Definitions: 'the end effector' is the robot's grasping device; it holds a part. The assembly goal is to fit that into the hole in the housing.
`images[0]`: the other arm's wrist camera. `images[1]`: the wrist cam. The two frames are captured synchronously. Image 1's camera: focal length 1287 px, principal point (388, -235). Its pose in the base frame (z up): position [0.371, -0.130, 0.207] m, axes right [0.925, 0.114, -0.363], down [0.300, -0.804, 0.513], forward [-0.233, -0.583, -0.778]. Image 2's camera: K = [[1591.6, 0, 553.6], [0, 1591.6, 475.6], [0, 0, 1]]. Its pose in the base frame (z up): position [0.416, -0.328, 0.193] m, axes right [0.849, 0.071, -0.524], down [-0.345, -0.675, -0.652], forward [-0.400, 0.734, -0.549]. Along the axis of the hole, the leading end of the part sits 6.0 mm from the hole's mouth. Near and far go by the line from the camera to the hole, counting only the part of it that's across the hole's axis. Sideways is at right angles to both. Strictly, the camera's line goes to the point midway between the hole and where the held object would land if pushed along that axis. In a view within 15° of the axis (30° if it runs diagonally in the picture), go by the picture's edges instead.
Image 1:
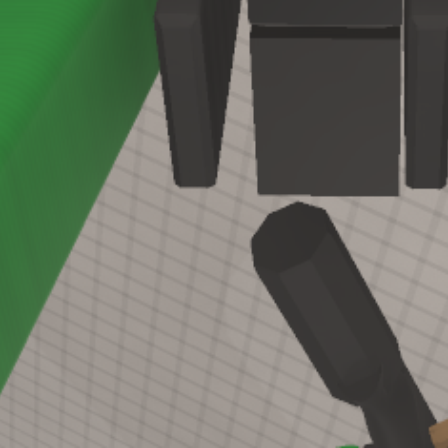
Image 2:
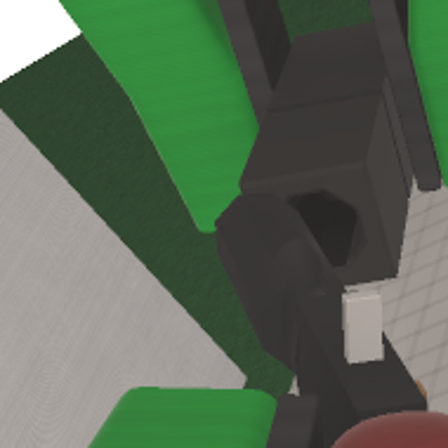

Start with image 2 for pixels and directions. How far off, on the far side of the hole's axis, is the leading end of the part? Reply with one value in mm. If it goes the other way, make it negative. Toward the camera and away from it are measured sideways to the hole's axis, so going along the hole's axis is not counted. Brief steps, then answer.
Image 2: leading end at (257, 231), hole at (318, 233)
Image 1: leading end at (288, 236), hole at (331, 148)
Let g be the gap along the axis, d the offset away from image 2's camera, and s the offset to the right in image 2
s ≈ -4.8 mm
In image 2 it looks 1.2 mm out along the axis: 0.44 g + 0.9 d + 0.04 s = 1.2
In image 1 it looks 6.8 mm out along the axis: 0.71 g - 0.62 d - 0.33 s = 6.8
Solving: g = 6.1 mm, d = -1.4 mm
Answer: -1.4

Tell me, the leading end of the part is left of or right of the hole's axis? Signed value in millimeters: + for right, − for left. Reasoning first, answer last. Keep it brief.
Leading end at (257, 231), hole at (318, 233)
Gap along the axis ≈ 6.0 mm
Pushed straight in, it lands at (267, 200)
Its miss has a component of 58.4 px left
Scale that way ≈ 12.11 px/mm
Offset = 58.4 / 12.11 = 4.8 mm
Answer: -4.8

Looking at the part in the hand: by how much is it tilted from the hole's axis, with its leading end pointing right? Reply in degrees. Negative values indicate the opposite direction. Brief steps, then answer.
Leading end at (257, 231)
30 mm back along its center line: (350, 401)
If it were straight, that would be at (189, 428)
The difference has a component of 145.8 px right
At about 15.55 px/mm, that's 145.8 / 15.55 = 9.4 mm
Its tail end leans asin(9.4 / 30) = 18° that way, so its leading end points left
Answer: -18

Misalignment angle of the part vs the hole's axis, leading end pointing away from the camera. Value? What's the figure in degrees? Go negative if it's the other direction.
+9

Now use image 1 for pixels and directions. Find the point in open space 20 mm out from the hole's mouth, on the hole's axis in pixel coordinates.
(334, 315)

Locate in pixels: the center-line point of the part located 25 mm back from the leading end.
(391, 413)

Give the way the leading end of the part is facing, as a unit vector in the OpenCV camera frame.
[-0.34, -0.81, -0.47]

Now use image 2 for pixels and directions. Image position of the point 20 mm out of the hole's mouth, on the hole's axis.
(287, 348)

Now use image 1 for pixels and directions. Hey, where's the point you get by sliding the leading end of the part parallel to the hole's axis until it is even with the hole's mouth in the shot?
(286, 182)
